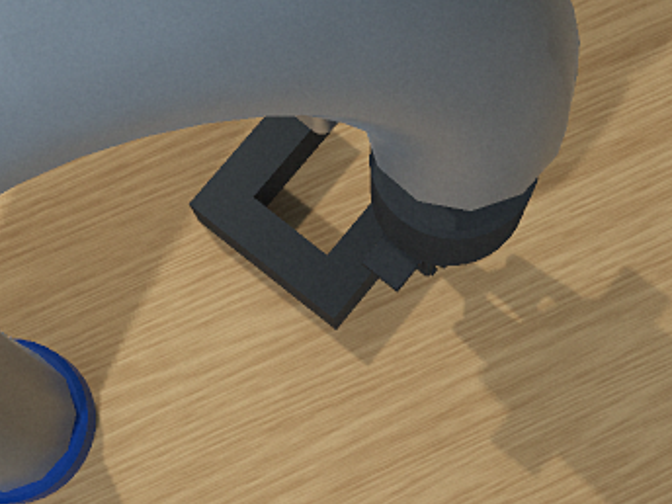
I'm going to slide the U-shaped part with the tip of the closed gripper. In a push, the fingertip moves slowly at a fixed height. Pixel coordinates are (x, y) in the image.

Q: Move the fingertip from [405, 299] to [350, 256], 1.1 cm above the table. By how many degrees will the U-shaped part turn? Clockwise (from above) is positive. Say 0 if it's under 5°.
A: 0
